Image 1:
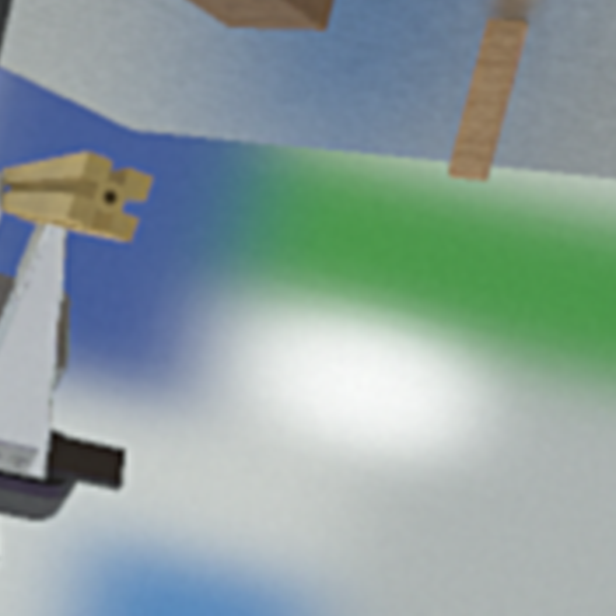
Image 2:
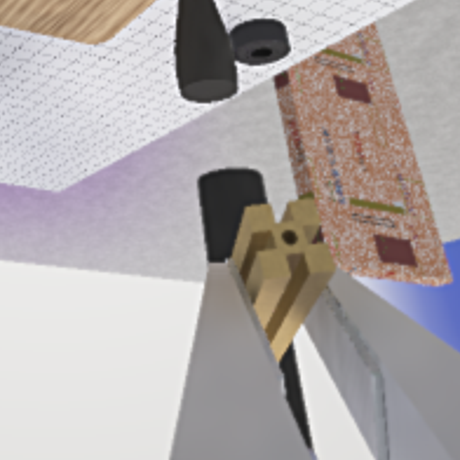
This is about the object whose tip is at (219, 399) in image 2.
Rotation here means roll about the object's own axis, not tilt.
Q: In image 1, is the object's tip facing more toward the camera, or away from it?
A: Toward
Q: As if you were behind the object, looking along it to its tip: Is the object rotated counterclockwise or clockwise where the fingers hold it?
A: Counterclockwise
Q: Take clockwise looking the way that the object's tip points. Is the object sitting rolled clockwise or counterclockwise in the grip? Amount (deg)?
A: Counterclockwise, 5°
